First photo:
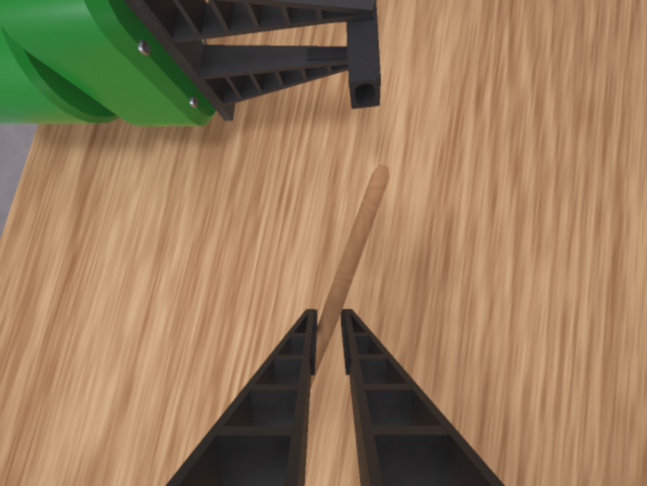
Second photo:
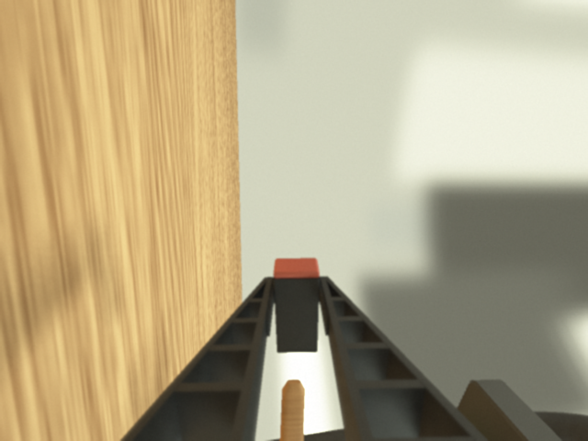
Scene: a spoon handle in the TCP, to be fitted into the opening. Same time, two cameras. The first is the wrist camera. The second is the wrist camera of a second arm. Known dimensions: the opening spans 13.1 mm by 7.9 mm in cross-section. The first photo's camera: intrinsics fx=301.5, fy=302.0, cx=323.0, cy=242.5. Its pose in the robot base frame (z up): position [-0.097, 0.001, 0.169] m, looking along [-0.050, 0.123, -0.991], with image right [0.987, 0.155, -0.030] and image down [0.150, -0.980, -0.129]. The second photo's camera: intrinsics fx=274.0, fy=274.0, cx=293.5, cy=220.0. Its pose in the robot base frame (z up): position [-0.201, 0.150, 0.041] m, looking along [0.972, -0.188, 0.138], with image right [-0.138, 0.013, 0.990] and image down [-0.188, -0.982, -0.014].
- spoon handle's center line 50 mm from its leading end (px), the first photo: [338, 293]
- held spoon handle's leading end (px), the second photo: [293, 381]
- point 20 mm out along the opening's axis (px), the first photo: [367, 142]
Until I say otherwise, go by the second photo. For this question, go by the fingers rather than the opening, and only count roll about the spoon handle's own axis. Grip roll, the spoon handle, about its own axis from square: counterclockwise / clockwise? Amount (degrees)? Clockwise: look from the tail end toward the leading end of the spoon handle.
counterclockwise, 2 degrees
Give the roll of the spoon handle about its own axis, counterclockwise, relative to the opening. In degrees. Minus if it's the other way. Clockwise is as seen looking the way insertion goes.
-8
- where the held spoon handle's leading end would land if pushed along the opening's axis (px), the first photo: [378, 96]
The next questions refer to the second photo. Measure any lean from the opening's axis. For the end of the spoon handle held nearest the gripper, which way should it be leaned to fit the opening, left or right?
right
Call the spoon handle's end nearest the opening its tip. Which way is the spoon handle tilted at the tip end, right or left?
Right
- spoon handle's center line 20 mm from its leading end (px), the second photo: [292, 422]
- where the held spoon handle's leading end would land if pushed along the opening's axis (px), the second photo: [293, 333]
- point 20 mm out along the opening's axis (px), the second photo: [297, 375]
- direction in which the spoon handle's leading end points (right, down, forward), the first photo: [0.34, -0.94, 0.06]
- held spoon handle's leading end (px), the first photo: [383, 168]
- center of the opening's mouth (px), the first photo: [365, 95]
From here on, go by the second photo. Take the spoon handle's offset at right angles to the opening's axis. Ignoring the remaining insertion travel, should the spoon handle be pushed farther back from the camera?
No.
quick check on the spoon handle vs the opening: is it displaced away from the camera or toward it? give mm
away from the camera, 5.4 mm
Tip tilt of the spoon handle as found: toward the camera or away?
As found, the tip is tilted 22° away from the camera.
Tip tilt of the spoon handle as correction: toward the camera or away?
As correction, the tip should be tilted 22° toward the camera.
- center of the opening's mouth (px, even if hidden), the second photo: [297, 342]
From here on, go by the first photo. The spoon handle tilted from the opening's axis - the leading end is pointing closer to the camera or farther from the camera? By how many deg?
closer, 2 degrees
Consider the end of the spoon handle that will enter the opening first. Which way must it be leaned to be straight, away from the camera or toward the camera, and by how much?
Away from the camera, 2°
